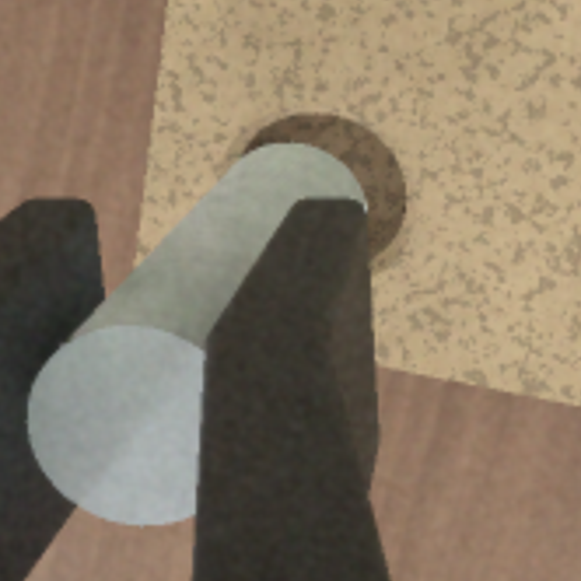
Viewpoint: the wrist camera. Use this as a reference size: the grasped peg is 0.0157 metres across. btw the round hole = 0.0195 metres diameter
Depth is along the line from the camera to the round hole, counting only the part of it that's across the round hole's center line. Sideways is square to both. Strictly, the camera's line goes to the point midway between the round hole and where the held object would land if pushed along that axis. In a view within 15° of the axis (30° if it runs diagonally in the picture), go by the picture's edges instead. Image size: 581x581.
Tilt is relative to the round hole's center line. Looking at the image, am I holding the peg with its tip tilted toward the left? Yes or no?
No

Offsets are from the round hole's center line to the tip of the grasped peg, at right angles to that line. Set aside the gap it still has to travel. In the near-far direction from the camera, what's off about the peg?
It's too near the camera.

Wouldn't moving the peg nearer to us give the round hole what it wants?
No

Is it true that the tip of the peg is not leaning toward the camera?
Yes

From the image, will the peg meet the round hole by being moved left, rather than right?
No

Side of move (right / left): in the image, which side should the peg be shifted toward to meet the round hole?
Right

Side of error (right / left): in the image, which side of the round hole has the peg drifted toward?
Left
